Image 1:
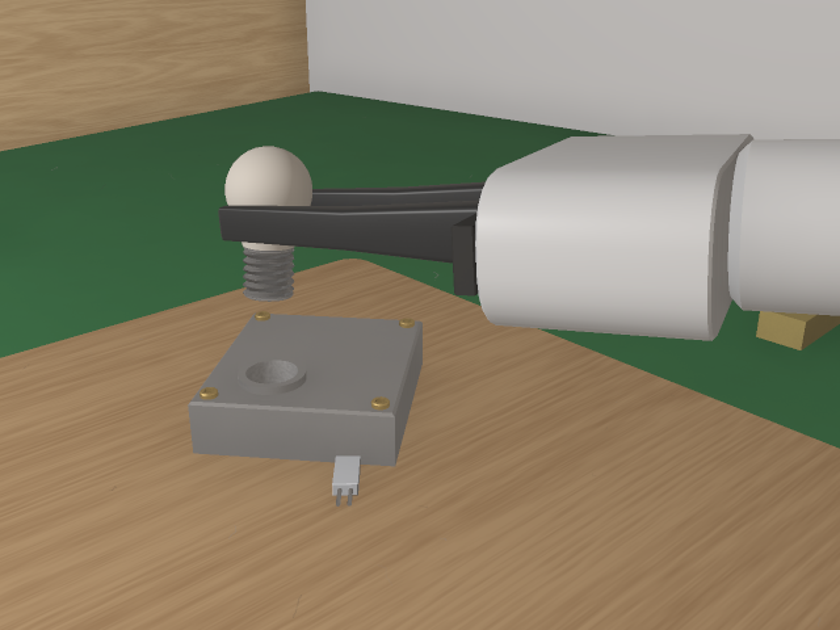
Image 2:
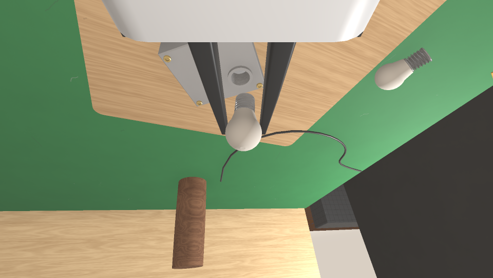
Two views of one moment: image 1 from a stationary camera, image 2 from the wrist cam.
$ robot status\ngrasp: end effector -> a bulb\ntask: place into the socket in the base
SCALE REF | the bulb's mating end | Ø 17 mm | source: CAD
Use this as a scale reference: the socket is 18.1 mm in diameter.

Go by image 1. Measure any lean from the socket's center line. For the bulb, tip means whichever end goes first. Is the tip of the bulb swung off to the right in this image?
No.
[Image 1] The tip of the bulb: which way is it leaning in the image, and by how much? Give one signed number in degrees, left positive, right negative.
4°
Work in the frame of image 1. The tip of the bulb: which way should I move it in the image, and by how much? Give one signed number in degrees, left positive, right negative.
-4°
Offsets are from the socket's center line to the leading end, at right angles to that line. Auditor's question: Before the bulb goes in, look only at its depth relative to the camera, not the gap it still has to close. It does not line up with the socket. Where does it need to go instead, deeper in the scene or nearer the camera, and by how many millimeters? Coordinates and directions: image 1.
Deeper in the scene, 2.9 mm
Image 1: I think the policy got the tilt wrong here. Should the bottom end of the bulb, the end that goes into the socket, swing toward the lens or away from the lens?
away
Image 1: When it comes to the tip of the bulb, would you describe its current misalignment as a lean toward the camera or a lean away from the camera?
Toward
